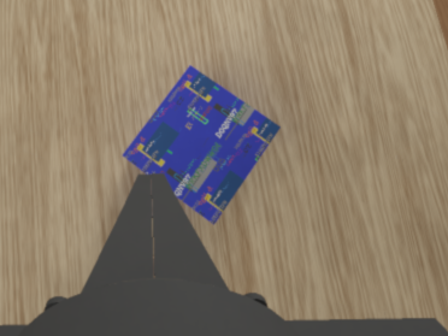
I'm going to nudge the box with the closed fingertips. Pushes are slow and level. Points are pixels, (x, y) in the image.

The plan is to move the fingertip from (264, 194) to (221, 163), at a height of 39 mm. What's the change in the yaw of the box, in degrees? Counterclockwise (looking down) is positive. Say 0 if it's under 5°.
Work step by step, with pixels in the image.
In the image, it goes mostly left.
The center of mass is at (194, 146).
The push's line passes through the center of mass.
Pushing left, through the center of mass, slides it with almost no turn.
Answer: 0
